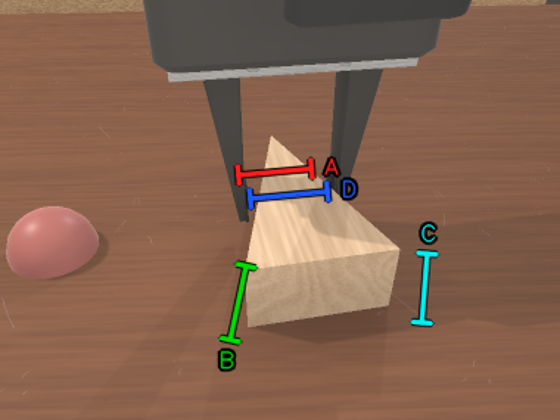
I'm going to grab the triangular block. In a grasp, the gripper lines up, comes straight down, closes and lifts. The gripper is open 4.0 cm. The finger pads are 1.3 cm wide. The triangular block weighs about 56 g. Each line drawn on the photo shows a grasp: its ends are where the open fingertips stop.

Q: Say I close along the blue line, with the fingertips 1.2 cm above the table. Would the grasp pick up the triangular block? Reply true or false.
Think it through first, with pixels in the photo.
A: Open fingertips: (250, 198) and (327, 191)
Way in: clear.
The fingers overlap it by 1.9 cm from their tips.
Width at the pads: 2.0 cm
Once gripped, the pads press on it about 15° from head-on.
Weight: about 56 g
Center of mass: (300, 236), 3.8 cm horizontally from the middle of where it's gripped
The pads can hold that.
Answer: true
